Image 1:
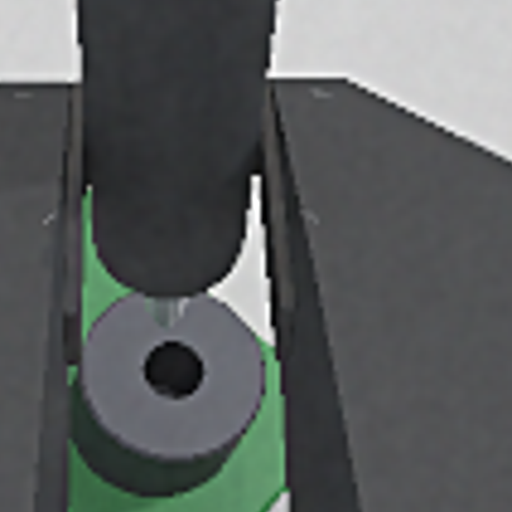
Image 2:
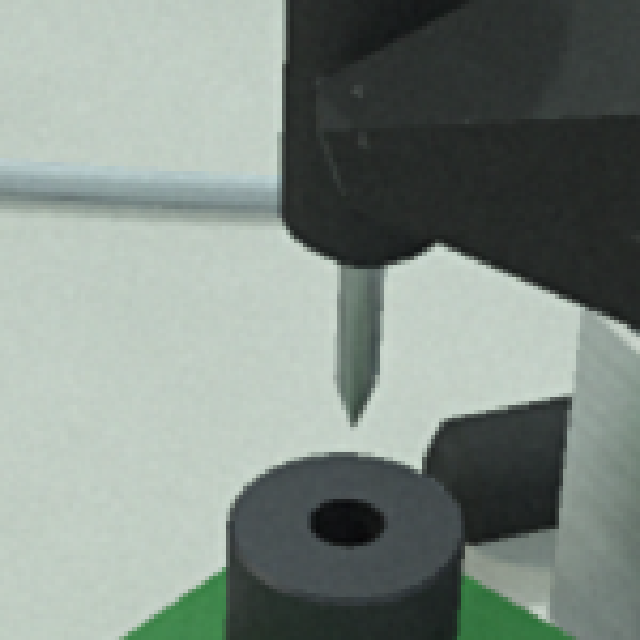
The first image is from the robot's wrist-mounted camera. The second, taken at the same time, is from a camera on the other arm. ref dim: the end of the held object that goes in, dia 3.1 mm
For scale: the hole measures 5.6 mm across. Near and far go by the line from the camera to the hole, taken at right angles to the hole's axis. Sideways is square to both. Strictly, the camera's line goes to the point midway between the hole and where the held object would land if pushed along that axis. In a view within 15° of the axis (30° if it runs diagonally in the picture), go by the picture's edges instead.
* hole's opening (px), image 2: (347,522)
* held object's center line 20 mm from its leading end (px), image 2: (366,207)
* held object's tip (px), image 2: (353,425)
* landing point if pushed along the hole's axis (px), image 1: (148,369)
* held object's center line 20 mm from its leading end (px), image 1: (168,227)
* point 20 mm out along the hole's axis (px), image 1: (210,286)
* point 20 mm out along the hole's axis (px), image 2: (358,297)
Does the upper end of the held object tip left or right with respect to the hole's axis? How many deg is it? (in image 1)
6.8° left
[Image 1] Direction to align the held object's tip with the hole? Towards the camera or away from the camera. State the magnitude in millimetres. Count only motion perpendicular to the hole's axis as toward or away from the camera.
0.9 mm away
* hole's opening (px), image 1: (173,370)
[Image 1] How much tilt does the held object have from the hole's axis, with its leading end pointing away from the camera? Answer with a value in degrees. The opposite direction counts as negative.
2.7
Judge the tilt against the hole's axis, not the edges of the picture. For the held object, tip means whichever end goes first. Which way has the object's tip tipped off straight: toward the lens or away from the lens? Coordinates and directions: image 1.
Away from the lens, by 2.7°.
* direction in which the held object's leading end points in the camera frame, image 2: [-0.11, 0.71, 0.69]
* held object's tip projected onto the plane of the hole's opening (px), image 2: (347,543)
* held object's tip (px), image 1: (165,327)
